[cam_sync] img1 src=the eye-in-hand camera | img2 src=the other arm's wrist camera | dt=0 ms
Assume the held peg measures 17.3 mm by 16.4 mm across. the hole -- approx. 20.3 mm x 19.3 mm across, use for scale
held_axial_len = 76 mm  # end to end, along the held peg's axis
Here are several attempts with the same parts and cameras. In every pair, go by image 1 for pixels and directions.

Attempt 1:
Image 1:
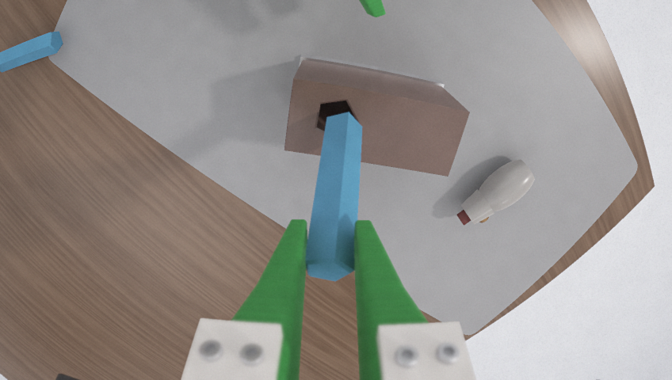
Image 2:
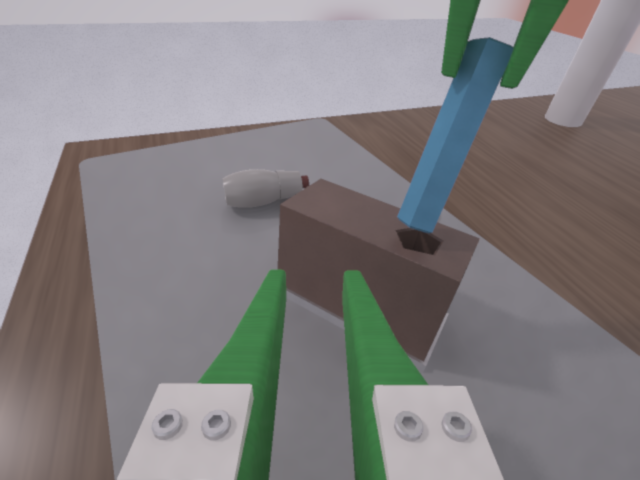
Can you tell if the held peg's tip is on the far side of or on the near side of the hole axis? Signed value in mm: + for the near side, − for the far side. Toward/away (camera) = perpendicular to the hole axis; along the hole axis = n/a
-1.0
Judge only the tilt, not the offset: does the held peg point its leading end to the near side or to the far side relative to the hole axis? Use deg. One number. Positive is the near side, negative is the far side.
19
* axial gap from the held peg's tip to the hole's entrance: 5.8 mm

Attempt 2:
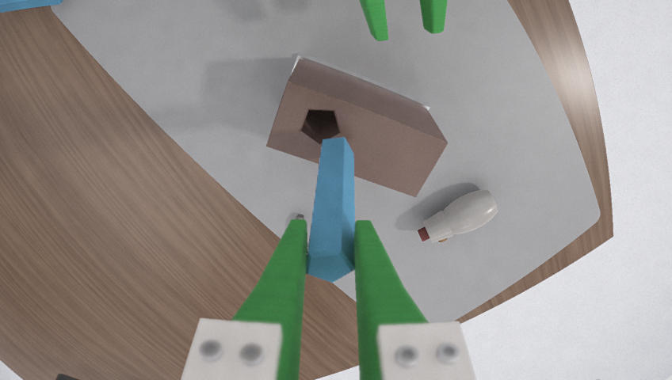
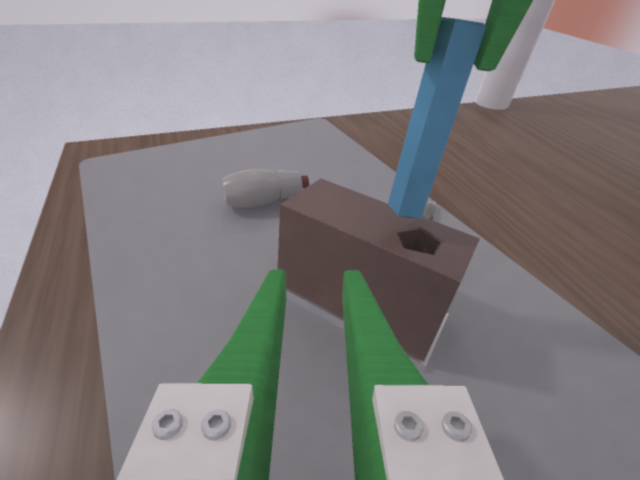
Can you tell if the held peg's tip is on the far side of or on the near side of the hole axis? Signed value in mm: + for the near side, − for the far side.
-8.6
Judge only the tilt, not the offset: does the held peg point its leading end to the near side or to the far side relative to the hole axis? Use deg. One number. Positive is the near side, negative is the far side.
4
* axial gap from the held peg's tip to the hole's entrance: 8.1 mm

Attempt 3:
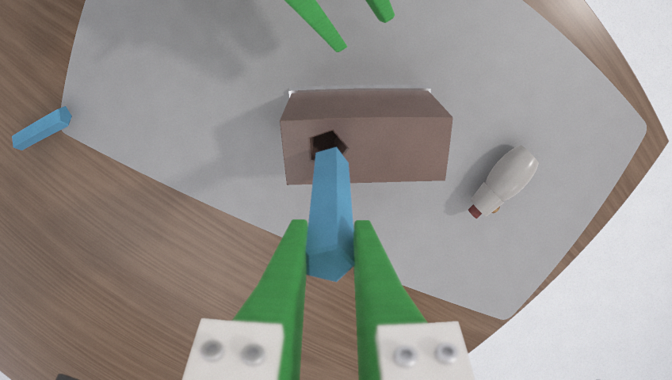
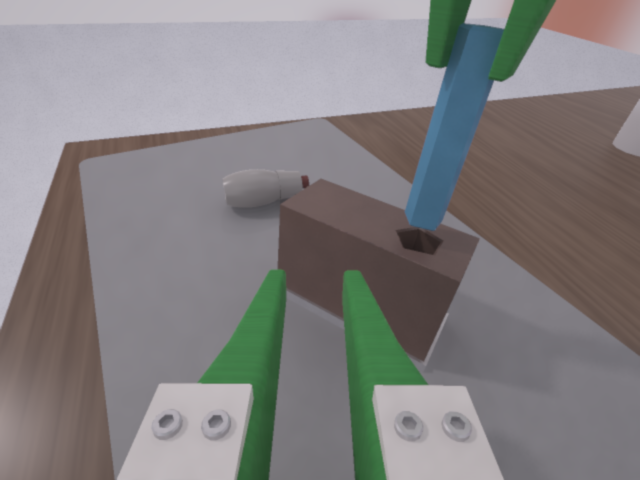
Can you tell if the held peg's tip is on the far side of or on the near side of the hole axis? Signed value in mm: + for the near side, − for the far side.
-3.4
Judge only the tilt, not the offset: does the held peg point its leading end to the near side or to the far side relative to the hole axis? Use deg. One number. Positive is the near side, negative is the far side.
0
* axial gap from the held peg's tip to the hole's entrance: 7.5 mm

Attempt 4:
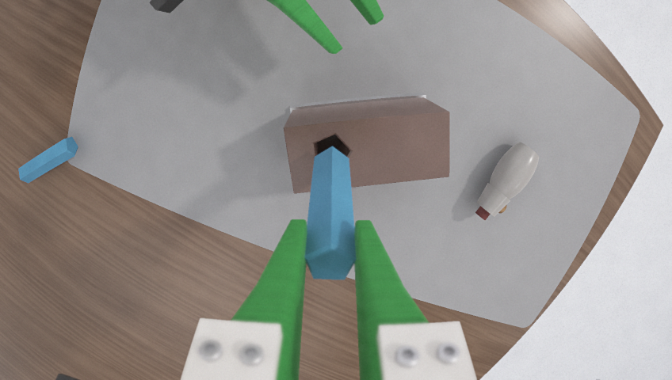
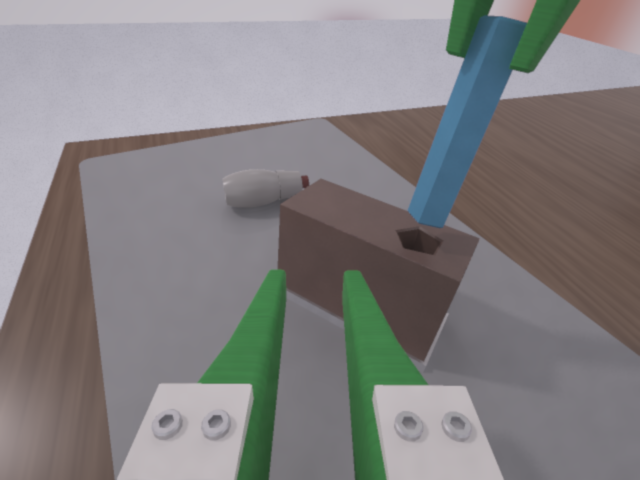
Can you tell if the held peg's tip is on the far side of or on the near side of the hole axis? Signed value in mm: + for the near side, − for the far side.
-1.0
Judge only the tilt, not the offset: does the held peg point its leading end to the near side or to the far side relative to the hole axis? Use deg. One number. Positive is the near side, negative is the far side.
8
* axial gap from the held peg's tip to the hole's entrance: 10.5 mm

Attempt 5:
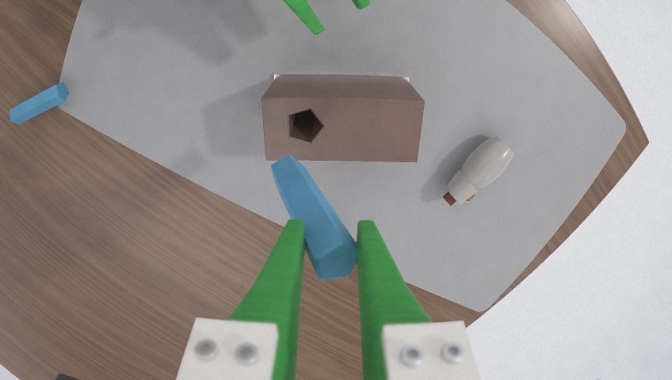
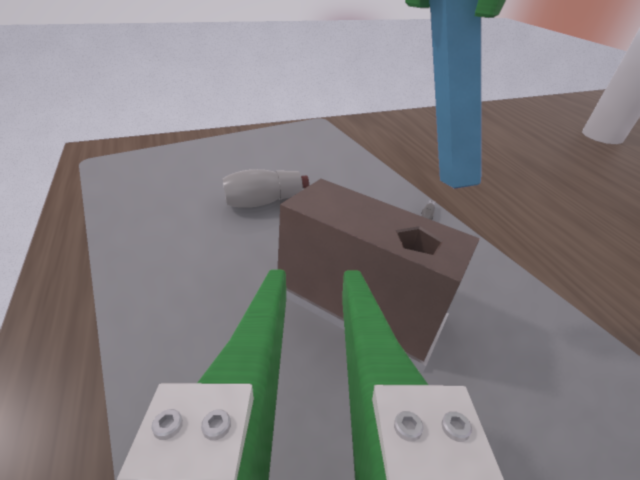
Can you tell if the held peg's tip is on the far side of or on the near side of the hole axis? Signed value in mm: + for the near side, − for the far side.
-14.3
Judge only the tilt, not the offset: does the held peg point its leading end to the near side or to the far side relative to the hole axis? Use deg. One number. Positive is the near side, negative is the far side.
-8
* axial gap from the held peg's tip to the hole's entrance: 27.1 mm
